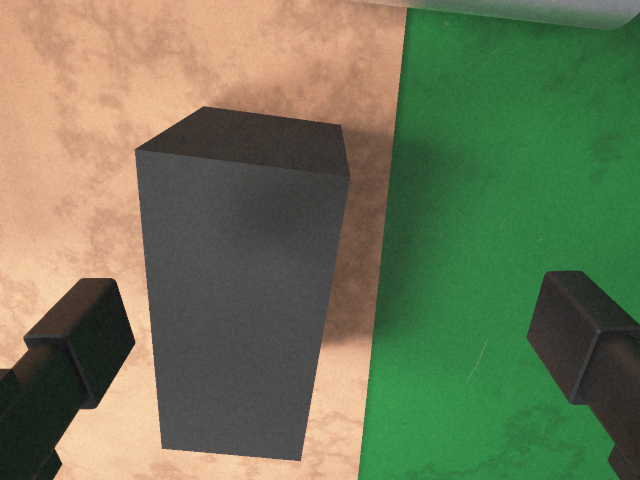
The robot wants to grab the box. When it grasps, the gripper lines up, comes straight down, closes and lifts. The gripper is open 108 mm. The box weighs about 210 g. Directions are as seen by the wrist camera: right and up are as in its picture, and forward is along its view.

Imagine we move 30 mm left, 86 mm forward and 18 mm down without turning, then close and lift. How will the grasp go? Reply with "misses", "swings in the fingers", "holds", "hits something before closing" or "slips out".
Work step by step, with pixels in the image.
Open fingertips: [152, 317] and [375, 314]
Their height above the table: 54 mm
Way in: clear.
The fingers overlap it by 28 mm from their tips.
Width at the pads: 71 mm
Once gripped, the pads press on it about 5° from head-on.
Weight: about 210 g
Center of mass: [252, 284], 10 mm horizontally from the middle of where it's gripped
The pads can hold that.
Answer: holds
